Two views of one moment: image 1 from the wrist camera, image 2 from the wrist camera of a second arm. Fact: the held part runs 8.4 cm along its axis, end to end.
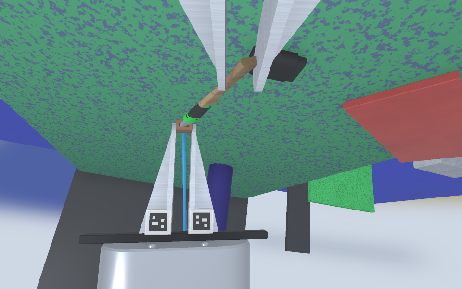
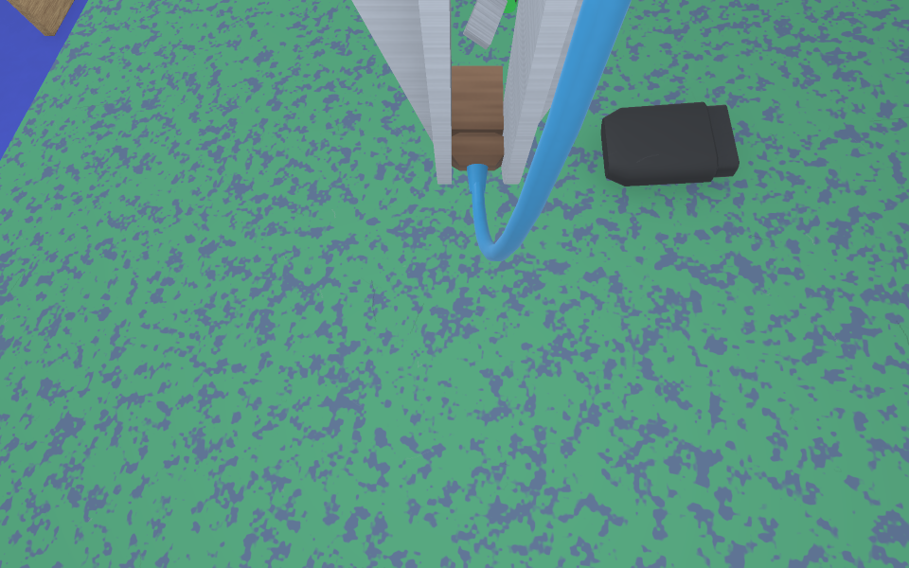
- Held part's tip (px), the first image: x=184, y=124
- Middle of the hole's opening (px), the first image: x=184, y=124
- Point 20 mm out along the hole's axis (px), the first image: x=184, y=119
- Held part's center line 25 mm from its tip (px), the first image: x=197, y=111
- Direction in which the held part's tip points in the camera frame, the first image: [-0.49, 0.25, 0.84]
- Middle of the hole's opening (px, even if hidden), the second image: x=476, y=73
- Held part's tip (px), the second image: x=476, y=39
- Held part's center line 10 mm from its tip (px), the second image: x=488, y=10
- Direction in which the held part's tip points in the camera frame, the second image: [-0.31, 0.89, -0.33]
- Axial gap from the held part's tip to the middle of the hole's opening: 8 mm
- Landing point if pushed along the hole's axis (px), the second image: x=476, y=70
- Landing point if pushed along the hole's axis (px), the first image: x=184, y=126
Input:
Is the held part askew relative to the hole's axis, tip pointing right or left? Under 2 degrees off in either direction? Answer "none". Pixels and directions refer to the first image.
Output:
Left
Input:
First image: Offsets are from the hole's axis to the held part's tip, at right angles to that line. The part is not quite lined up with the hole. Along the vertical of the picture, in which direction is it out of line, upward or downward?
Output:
Downward
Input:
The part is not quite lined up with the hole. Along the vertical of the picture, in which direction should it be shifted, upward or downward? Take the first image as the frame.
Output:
Upward
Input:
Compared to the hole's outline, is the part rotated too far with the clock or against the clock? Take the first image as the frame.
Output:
against
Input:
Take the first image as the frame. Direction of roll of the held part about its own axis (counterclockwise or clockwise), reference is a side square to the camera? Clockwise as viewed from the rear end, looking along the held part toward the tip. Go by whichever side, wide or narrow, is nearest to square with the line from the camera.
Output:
Clockwise
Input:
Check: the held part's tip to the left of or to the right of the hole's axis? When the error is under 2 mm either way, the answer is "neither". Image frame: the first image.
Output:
neither
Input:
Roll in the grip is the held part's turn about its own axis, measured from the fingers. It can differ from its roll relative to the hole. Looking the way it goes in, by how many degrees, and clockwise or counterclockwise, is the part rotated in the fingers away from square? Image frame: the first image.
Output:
It's rotated 27.9° counterclockwise away from square.
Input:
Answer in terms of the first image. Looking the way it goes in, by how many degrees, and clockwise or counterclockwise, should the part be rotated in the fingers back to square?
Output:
It should be rotated 27.9° clockwise back to square.
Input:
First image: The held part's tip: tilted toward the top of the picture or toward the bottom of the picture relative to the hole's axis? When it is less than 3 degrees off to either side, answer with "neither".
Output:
Down
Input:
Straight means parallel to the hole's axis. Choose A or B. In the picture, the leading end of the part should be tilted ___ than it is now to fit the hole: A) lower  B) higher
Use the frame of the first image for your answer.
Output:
B
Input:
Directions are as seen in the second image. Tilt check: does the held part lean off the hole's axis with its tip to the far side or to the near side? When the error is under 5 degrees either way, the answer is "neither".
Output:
Near side
